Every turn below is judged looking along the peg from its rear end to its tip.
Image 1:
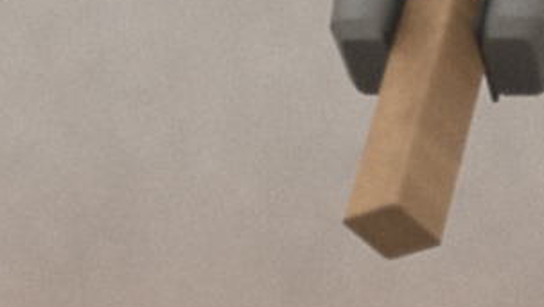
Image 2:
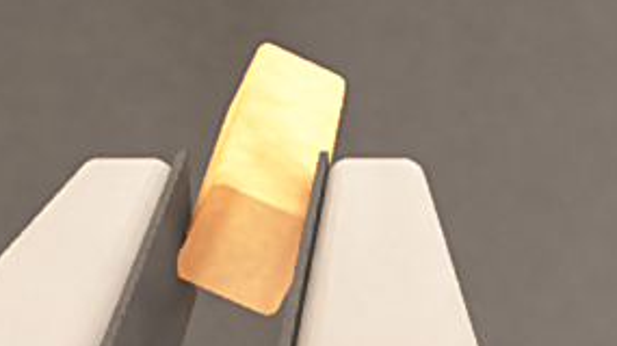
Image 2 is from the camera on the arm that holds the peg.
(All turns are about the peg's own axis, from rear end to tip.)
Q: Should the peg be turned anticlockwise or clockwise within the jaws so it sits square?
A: Anticlockwise
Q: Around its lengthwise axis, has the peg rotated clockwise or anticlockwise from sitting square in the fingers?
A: Clockwise
